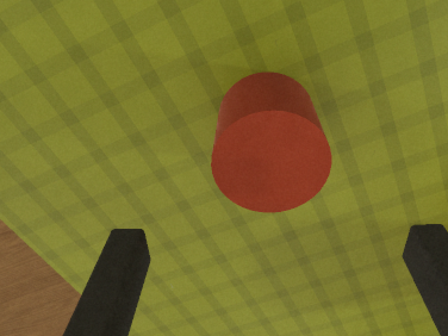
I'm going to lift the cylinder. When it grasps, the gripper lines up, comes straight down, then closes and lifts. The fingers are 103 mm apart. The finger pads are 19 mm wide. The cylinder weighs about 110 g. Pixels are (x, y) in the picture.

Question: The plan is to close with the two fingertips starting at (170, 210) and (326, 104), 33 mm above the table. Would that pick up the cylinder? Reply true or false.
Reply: true
